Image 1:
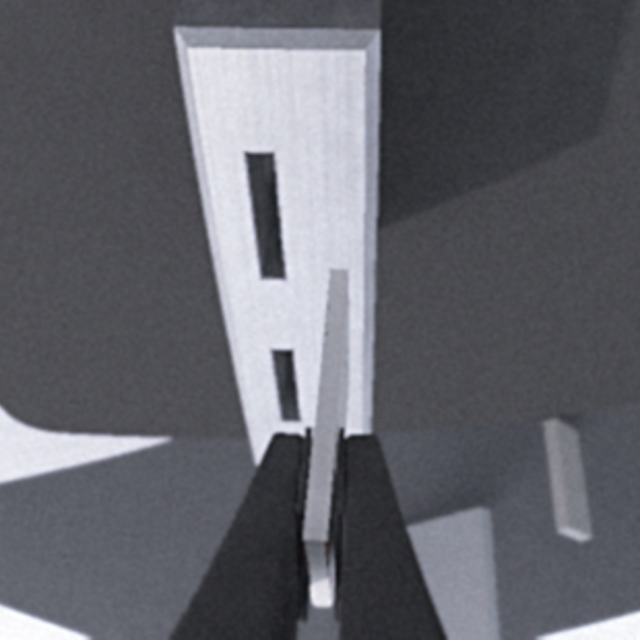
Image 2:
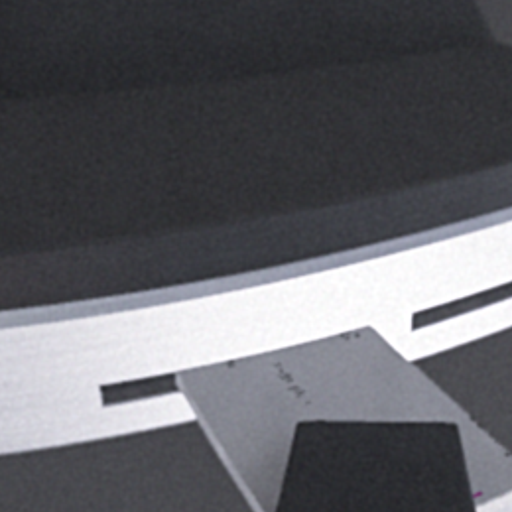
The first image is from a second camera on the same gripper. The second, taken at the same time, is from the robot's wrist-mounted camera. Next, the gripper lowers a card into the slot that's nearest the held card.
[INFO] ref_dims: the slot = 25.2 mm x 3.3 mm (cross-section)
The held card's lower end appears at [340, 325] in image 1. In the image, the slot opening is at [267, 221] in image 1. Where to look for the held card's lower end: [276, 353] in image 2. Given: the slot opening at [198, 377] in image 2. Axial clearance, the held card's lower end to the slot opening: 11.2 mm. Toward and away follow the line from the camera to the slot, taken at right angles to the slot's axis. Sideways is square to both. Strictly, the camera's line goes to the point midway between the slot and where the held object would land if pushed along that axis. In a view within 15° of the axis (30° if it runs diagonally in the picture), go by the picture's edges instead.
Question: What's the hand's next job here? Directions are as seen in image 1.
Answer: Swing the card's back end 3 degrees right, pivoting on its leading end. Move the card 10 mm left and 5 mm closer to the camera. Then guide it straight in.
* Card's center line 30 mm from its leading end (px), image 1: [320, 560]
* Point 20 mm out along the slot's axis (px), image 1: [253, 361]
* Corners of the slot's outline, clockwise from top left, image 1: [245, 152], [274, 153], [286, 280], [261, 279]
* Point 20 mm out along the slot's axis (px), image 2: [263, 470]
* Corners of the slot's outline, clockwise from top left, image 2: [100, 386], [289, 346], [290, 366], [103, 406]
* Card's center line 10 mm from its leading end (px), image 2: [316, 402]
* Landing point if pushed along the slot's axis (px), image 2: [239, 309]
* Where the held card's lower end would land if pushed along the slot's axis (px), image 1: [342, 251]
